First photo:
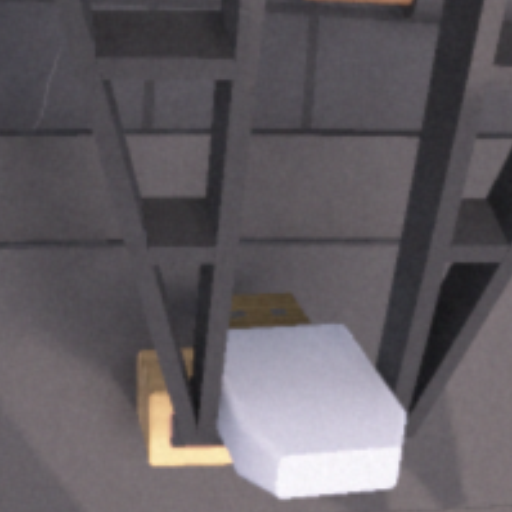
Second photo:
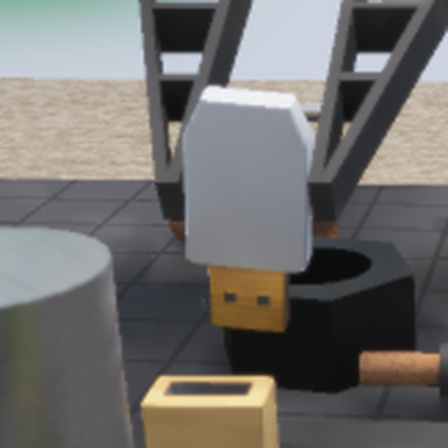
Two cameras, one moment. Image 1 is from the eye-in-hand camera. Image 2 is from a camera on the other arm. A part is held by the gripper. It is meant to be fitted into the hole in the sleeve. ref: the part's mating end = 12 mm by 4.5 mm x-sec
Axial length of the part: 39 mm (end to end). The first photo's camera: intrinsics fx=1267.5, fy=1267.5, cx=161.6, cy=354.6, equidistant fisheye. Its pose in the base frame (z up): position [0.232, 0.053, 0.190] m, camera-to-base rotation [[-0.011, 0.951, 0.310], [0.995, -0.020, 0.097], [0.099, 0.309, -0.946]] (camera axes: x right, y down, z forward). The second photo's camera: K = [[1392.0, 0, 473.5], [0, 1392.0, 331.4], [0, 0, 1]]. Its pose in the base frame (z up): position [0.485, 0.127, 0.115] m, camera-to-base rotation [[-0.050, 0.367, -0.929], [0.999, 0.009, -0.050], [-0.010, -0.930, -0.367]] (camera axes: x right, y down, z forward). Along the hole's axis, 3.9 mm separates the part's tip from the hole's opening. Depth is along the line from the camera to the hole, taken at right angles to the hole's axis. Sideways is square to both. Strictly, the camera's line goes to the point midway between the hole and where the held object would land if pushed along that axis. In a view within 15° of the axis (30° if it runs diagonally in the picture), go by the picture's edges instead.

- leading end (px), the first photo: (245, 309)
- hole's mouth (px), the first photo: (215, 429)
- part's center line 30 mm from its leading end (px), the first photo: (313, 428)
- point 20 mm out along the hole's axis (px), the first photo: (238, 488)
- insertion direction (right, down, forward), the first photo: [-0.10, -0.31, 0.95]
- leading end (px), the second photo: (250, 322)
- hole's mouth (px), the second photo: (208, 389)
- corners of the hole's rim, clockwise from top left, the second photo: (172, 382), (252, 383), (246, 396), (163, 395)
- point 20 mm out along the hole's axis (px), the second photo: (197, 263)
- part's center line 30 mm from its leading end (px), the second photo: (248, 153)
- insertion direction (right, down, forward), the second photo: [0.01, 0.93, 0.37]
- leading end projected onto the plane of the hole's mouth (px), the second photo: (251, 344)
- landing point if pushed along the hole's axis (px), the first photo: (241, 301)
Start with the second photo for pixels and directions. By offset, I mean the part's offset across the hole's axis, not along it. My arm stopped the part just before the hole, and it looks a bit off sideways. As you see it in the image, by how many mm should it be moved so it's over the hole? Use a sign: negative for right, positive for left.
+7 mm
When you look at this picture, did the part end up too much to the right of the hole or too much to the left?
right
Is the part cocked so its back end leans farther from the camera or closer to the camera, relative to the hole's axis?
closer
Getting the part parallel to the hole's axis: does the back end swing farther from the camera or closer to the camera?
farther
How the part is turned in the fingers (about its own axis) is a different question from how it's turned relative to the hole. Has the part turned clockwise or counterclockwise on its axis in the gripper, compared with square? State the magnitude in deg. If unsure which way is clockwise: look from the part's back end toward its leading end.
clockwise, 0.5°
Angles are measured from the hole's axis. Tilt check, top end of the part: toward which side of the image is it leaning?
Right
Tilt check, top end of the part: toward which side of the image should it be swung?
Left
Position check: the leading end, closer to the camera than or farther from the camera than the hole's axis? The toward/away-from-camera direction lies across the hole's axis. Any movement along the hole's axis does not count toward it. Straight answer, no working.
farther
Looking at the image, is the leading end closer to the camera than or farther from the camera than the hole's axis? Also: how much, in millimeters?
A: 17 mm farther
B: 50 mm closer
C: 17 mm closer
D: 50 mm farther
A
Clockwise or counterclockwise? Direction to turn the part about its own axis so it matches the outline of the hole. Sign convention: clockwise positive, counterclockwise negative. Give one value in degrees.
0.0
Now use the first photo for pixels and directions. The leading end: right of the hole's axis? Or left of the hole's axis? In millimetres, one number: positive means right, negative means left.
10
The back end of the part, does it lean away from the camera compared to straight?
Yes
